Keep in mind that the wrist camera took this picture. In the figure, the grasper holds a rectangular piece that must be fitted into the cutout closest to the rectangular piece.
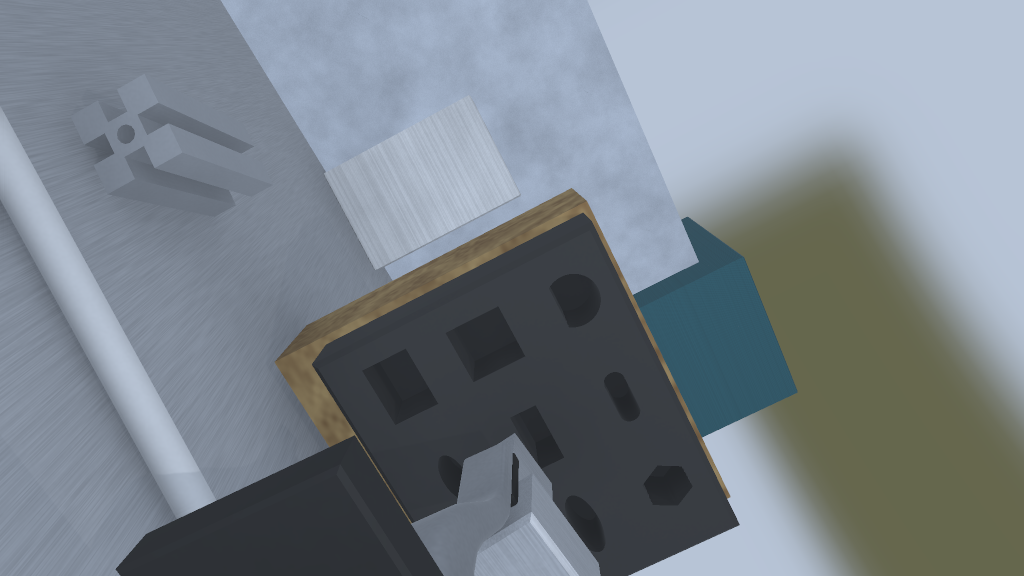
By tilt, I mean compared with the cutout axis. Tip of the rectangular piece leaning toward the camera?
No

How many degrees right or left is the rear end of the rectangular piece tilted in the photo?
3.6° left.

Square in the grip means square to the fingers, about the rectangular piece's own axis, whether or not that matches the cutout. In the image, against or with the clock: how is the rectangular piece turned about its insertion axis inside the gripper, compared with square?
against the clock

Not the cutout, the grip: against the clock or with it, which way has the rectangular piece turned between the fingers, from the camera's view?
against

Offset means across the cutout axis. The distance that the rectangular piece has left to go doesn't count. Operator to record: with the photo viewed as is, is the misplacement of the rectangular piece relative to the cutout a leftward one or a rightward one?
Leftward

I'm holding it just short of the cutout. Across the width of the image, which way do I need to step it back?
To the right.

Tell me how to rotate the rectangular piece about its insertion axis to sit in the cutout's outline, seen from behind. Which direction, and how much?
Clockwise, 7.9 degrees

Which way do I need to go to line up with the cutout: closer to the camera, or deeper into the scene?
Closer to the camera.

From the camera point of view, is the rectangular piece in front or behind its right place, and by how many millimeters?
Behind, 3.3 mm

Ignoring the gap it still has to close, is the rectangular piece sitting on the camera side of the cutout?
No
